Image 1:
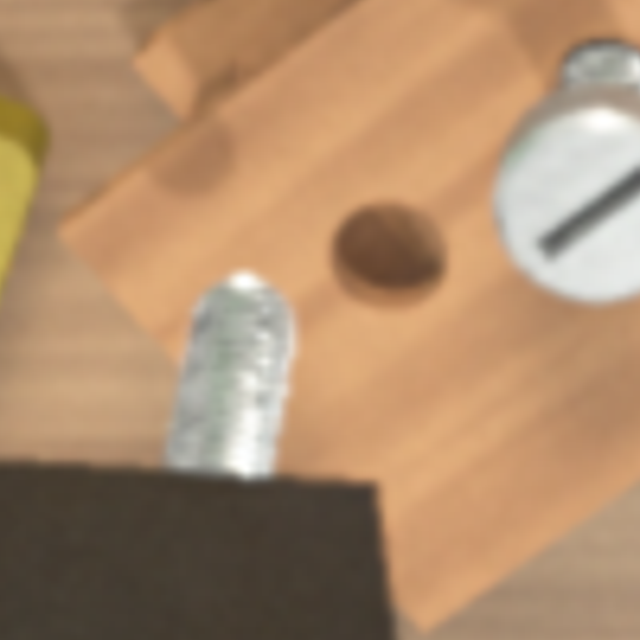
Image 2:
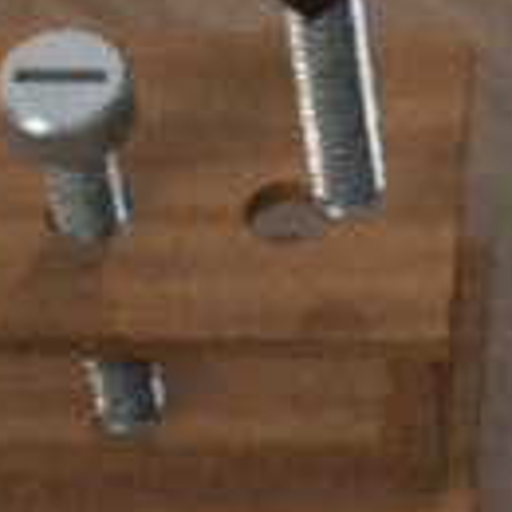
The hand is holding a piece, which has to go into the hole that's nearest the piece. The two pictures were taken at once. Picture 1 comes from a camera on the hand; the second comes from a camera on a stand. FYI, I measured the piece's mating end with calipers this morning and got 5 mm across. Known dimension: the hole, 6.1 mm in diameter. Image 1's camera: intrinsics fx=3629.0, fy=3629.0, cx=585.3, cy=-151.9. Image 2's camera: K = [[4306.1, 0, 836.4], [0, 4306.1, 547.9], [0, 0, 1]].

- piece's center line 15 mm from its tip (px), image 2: (326, 38)
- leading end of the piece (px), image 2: (347, 193)
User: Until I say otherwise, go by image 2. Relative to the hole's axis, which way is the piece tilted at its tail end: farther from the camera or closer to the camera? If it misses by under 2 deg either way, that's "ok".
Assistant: farther
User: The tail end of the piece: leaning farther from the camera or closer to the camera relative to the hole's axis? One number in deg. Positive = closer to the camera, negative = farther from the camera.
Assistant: -3.3
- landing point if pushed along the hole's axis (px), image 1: (260, 262)
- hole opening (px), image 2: (285, 212)
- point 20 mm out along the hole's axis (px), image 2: (256, 22)
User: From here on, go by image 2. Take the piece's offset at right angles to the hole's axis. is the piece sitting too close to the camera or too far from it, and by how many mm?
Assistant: too close to the camera, 4.7 mm
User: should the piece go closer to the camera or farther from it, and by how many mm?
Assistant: farther from the camera, 4.7 mm
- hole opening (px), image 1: (389, 256)
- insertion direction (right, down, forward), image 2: [-0.01, 0.58, 0.81]
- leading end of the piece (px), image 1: (243, 319)
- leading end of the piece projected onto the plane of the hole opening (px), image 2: (355, 254)
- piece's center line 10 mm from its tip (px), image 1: (225, 420)
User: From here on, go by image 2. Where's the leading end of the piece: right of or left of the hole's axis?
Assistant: right
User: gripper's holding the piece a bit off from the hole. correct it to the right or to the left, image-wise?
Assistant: to the left
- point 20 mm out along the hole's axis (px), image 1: (348, 441)
